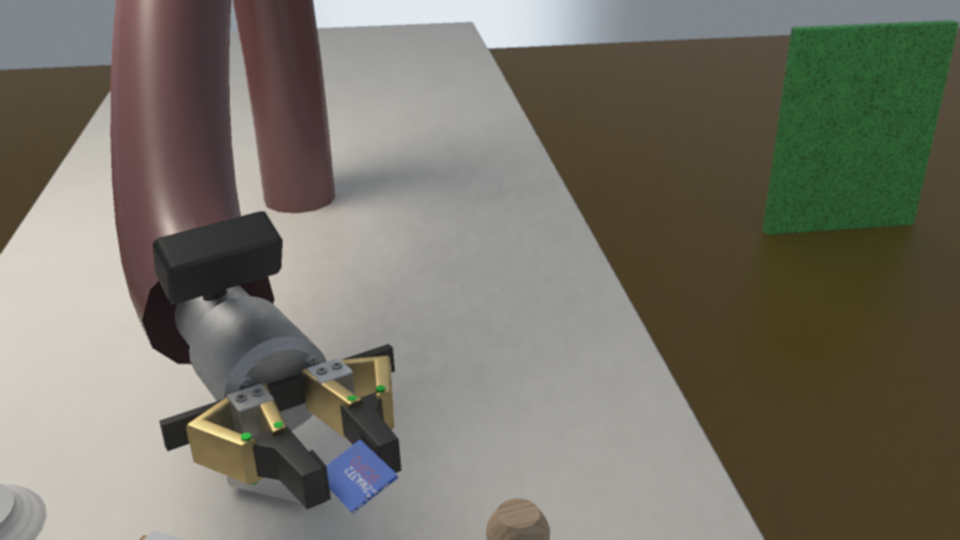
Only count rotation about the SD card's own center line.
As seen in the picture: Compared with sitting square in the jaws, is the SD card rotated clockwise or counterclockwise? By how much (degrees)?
18.9° counterclockwise
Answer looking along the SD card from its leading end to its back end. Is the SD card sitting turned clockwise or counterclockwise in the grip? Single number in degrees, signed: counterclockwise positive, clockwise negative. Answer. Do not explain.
18.9
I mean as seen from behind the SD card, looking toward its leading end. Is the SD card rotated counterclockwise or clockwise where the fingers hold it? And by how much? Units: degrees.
18.9° clockwise
